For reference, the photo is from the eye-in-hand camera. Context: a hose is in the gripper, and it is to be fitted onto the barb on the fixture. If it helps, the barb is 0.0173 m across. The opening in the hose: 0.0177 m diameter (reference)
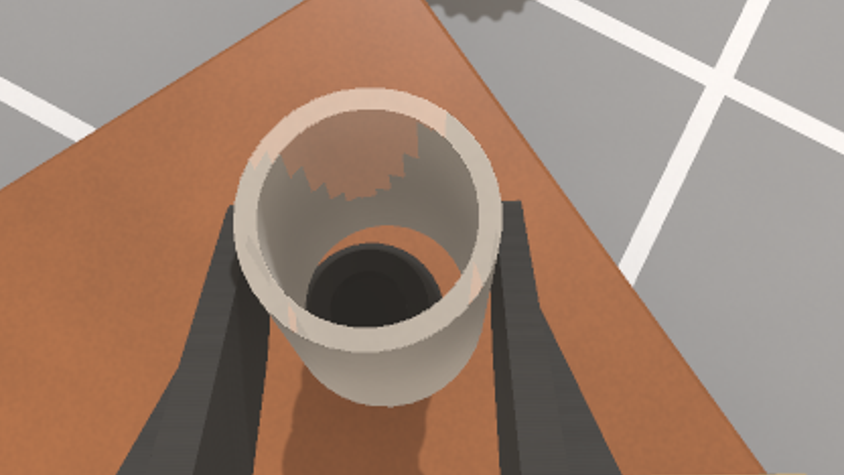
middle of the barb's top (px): [368, 309]
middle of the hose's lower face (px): [386, 305]
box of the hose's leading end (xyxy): [289, 209, 484, 406]
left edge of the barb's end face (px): [308, 309]
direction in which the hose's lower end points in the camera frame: [0.00, 0.36, 0.93]
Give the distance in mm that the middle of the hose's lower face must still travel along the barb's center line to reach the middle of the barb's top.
Can't tell exactly when looking along the axis: about 0 to 12 mm. A look from the side would help.
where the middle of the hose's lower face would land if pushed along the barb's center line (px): [387, 309]
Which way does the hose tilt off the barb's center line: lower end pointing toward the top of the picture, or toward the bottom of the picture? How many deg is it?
2.5° down
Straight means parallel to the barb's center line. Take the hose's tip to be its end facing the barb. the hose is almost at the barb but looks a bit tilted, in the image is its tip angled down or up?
its tip is angled down.
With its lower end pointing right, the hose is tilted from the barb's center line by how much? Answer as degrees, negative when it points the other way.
0.9
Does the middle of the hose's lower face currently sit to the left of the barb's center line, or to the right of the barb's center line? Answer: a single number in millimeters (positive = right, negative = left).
2
